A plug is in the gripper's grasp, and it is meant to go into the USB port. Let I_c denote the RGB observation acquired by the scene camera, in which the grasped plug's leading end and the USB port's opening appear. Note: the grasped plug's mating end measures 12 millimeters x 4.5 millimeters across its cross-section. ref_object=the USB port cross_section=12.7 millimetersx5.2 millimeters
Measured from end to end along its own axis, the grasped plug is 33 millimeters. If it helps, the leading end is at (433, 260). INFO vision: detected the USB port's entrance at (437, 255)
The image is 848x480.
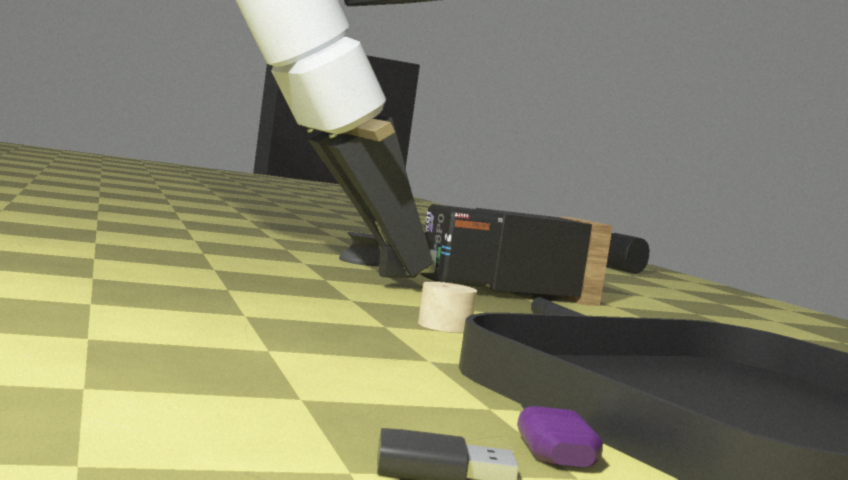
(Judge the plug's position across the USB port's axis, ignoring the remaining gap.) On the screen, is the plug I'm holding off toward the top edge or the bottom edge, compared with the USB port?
bottom

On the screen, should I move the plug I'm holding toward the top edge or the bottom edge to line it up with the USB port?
top

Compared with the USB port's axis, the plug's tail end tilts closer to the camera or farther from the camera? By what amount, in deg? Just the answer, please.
7 degrees closer

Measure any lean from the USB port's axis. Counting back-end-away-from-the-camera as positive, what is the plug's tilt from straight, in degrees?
-7 degrees

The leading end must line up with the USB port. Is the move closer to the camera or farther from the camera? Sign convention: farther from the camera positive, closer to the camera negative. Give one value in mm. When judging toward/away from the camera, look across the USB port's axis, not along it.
+1.4

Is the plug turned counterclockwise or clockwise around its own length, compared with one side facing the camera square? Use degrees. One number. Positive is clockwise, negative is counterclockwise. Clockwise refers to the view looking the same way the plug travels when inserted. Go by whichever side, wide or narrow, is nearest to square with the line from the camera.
+12
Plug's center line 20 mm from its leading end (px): (403, 261)
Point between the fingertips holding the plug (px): (413, 266)
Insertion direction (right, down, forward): [0.89, 0.09, 0.44]
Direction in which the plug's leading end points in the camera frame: [0.83, 0.00, 0.55]
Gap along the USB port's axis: 2.8 mm
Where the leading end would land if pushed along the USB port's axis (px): (438, 261)
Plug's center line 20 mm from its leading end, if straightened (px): (401, 258)
